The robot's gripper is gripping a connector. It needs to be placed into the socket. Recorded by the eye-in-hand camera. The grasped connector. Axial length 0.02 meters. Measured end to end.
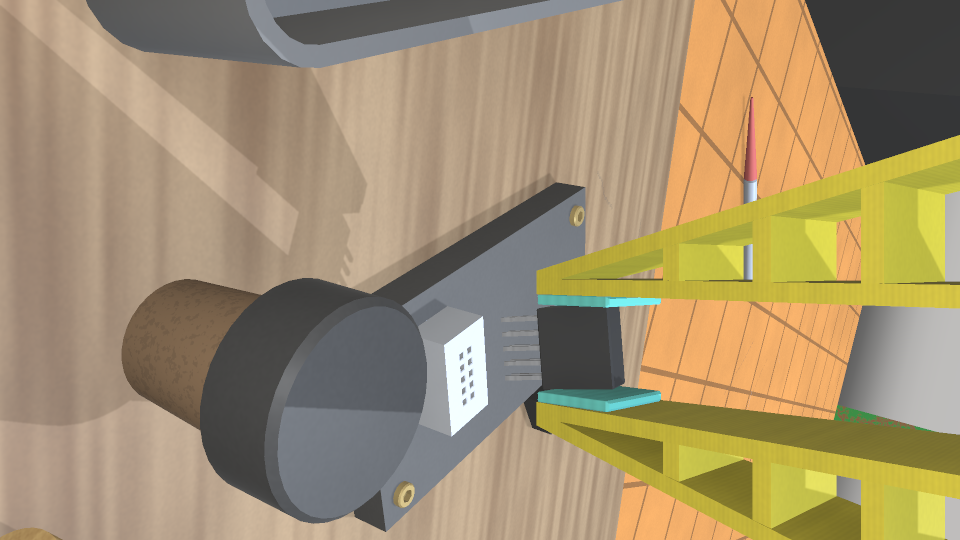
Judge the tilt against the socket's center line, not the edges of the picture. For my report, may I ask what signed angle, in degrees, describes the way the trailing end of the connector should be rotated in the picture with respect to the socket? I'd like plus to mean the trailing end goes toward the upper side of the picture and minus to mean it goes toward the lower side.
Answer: -16°
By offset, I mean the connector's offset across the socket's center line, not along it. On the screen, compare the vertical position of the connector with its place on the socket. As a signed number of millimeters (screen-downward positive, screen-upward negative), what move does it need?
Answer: +7 mm
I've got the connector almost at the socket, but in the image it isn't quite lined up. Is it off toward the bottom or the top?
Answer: top
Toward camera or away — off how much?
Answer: 7 mm toward the camera.
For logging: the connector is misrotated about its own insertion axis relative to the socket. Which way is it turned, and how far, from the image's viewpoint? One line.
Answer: clockwise 21 degrees
